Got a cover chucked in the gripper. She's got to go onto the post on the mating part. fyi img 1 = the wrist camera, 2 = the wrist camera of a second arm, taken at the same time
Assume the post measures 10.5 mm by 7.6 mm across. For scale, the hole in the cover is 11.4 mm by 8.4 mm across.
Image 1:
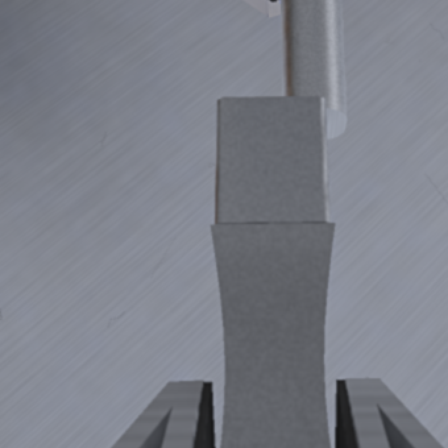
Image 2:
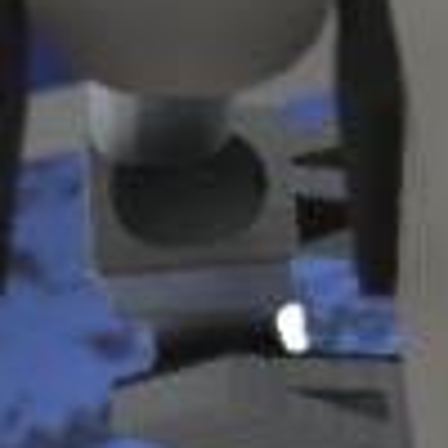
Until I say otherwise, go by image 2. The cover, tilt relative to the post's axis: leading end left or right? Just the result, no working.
Left
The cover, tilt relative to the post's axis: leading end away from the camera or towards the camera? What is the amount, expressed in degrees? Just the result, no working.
1° towards
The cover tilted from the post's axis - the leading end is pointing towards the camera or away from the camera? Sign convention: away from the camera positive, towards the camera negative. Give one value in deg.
-1
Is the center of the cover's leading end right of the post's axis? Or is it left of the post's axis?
Right
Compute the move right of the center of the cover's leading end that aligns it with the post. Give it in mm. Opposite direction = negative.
-3.0
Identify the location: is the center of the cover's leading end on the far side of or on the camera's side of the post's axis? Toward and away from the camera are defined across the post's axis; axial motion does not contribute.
Camera's side
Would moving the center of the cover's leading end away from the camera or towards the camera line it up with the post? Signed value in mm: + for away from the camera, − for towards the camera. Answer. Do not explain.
4.6
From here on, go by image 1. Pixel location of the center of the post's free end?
(314, 125)
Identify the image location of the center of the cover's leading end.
(271, 128)
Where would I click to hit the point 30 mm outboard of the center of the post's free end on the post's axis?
(322, 380)
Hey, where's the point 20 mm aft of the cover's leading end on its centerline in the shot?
(273, 293)
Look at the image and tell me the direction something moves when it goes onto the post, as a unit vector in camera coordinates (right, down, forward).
[-0.02, -0.97, 0.23]
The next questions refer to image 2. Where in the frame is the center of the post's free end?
(159, 114)
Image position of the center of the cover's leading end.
(188, 186)
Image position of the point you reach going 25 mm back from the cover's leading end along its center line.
(208, 260)
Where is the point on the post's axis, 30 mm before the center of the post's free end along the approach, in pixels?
(145, 212)
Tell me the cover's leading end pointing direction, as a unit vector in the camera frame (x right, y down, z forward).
[-0.07, -0.34, -0.94]
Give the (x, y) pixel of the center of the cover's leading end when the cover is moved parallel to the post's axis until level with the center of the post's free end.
(189, 183)
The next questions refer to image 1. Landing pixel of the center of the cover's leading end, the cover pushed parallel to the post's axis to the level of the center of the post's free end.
(271, 120)
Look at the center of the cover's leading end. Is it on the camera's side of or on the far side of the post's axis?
Camera's side
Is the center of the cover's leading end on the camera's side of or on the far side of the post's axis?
Camera's side
